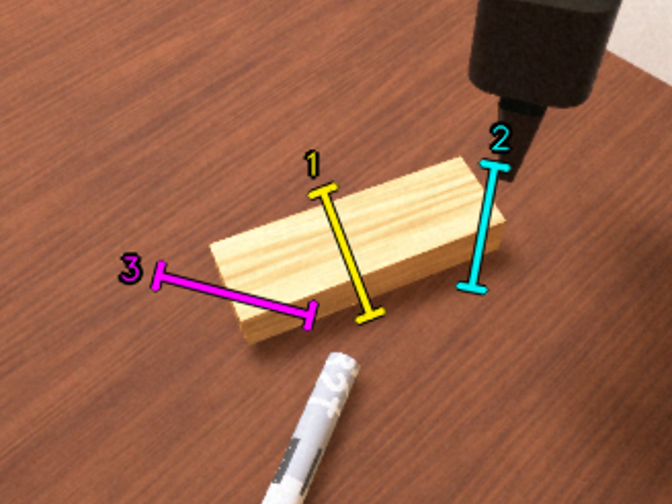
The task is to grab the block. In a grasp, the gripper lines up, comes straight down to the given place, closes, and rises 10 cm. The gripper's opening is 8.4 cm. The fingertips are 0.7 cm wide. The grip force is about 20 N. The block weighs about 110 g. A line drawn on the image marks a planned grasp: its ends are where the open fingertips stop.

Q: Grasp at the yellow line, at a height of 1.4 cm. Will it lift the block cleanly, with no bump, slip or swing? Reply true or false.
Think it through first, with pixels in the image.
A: Open fingertips: (322, 190) and (370, 315)
Way in: clear.
The fingers overlap it by 1.2 cm from their tips.
Width at the pads: 4.9 cm
Once gripped, the pads press on it about 5° from head-on.
Weight: about 110 g
Center of mass: (359, 246), 0.8 cm horizontally from the middle of where it's gripped
The pads can hold that.
Answer: true
